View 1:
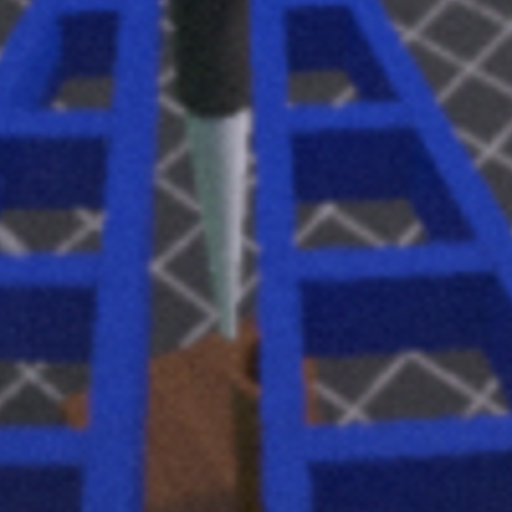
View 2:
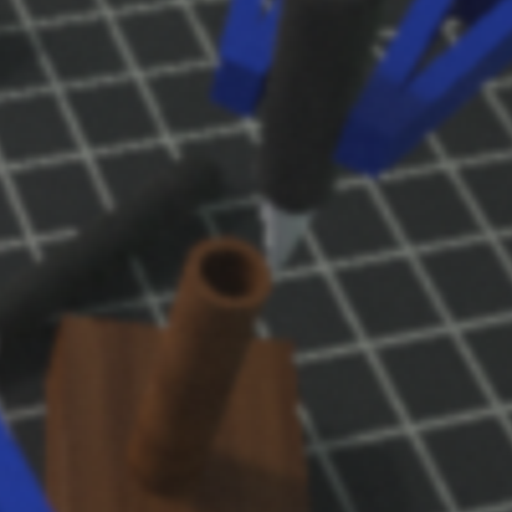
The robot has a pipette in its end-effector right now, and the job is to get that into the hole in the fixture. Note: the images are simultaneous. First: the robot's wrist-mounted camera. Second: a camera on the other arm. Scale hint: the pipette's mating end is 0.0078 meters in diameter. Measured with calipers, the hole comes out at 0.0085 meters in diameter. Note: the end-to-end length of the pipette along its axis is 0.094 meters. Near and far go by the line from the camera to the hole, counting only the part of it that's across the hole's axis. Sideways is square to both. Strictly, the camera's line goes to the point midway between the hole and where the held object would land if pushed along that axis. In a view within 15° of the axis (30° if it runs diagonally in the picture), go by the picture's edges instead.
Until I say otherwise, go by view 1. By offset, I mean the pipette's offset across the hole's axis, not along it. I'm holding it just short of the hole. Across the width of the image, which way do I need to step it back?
To the right.

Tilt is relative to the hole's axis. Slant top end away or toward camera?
toward

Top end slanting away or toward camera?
away

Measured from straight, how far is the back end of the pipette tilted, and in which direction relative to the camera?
22°, away from the camera
